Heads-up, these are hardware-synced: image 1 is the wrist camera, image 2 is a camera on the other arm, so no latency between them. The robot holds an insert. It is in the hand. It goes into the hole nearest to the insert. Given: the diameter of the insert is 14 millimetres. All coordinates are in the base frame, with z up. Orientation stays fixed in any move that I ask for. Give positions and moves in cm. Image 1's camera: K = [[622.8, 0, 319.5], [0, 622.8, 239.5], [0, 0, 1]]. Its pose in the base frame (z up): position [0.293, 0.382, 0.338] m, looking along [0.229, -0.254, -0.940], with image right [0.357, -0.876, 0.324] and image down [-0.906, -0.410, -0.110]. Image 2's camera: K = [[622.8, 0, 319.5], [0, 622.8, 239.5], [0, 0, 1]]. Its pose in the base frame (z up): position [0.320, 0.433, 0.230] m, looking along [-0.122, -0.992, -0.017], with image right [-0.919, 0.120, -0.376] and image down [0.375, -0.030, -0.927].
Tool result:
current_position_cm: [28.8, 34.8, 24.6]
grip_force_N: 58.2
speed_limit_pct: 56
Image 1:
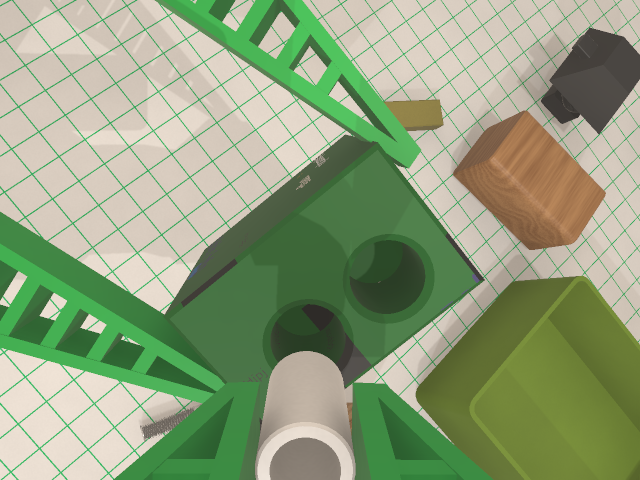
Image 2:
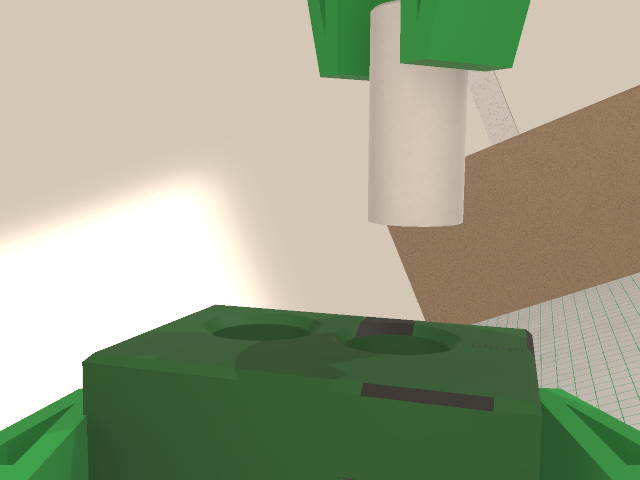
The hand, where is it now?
[28.8, 34.8, 24.6]

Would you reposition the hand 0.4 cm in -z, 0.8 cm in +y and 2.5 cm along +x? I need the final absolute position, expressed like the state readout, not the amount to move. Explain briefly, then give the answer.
Now at [28.8, 34.8, 24.6]
Move by [2.5, 0.8, -0.4]
x: 28.8 + 2.5 = 31.3
y: 34.8 + 0.8 = 35.6
z: 24.6 - 0.4 = 24.2
Answer: [31.3, 35.6, 24.2]
